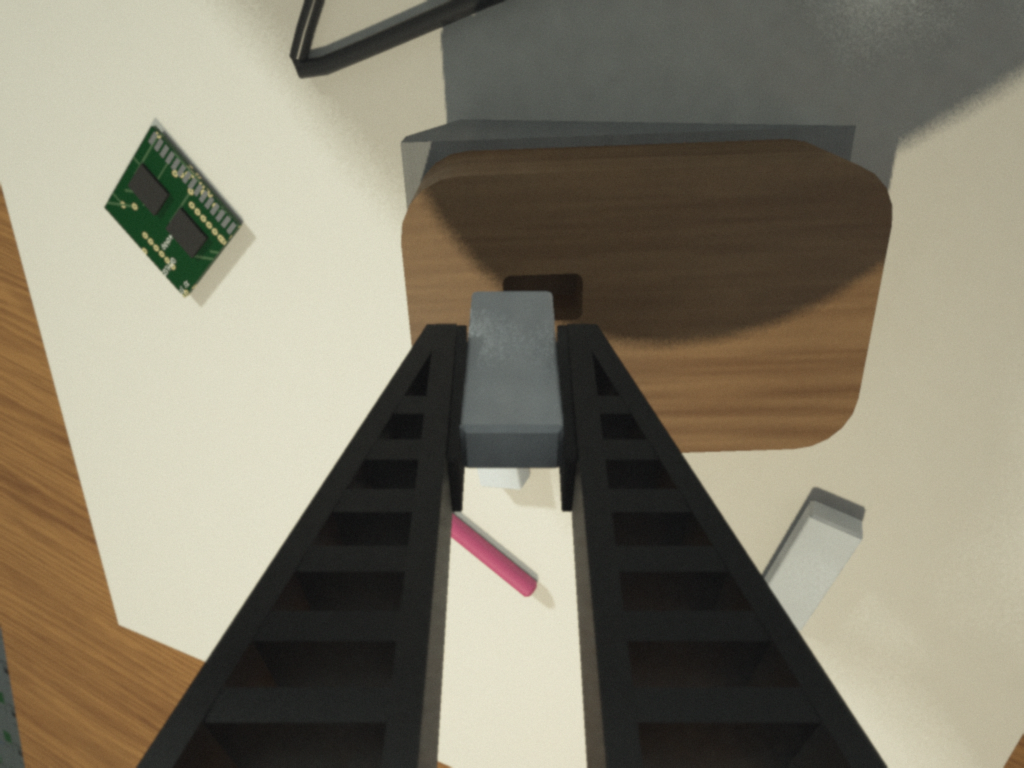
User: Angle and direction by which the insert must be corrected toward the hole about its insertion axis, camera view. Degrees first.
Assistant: 2.0° counterclockwise

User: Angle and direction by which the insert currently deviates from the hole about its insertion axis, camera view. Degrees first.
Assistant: 2.0° clockwise

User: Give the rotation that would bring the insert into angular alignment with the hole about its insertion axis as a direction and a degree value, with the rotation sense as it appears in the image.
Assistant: anticlockwise 2.0 deg

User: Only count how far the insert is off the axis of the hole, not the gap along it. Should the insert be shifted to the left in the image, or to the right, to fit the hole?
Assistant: It should be shifted to the right.

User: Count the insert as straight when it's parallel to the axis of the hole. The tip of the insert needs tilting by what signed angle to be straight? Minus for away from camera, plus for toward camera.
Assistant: -10.2°

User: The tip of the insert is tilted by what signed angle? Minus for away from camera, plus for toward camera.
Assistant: +10.2°

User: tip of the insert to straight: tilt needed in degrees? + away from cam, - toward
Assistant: +10.2°

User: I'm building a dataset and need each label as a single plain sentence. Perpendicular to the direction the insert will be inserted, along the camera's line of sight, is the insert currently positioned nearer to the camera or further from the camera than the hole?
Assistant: It is positioned nearer to the camera.

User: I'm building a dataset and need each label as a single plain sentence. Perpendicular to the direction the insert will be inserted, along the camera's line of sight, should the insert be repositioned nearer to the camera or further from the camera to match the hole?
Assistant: It should be repositioned further from the camera.
